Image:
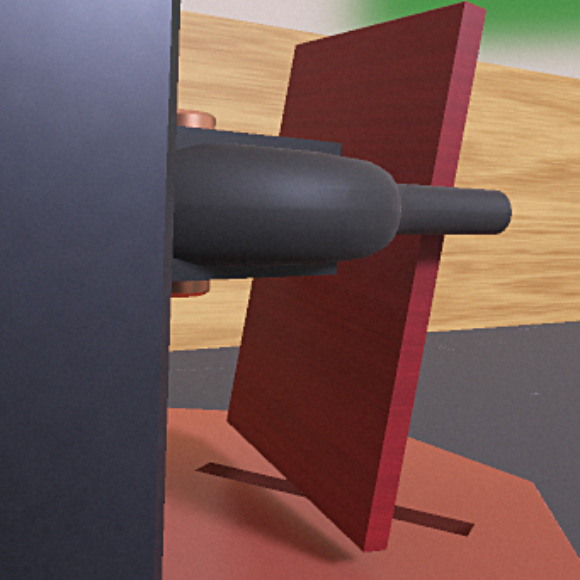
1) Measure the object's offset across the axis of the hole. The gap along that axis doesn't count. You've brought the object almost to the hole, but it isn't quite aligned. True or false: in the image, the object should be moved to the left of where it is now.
False
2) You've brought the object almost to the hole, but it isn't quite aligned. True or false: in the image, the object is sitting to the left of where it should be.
True
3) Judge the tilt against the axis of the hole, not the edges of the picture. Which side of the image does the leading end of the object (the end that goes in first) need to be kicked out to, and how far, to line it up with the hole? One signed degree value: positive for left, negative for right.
-8.4°
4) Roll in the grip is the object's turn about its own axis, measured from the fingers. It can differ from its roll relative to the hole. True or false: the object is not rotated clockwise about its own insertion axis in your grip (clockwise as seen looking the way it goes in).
False
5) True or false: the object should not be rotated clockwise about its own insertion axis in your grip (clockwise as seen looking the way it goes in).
True
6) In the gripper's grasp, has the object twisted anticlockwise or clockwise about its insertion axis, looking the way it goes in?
Clockwise
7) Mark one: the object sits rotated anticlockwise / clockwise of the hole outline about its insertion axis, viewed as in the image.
clockwise
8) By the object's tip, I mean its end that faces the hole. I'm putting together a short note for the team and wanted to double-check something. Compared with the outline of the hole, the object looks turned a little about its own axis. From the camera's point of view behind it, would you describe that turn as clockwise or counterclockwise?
Clockwise
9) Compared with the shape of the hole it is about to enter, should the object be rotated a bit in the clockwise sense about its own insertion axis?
No
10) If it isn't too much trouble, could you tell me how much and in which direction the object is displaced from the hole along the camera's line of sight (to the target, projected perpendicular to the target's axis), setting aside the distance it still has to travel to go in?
2.6 mm toward the camera
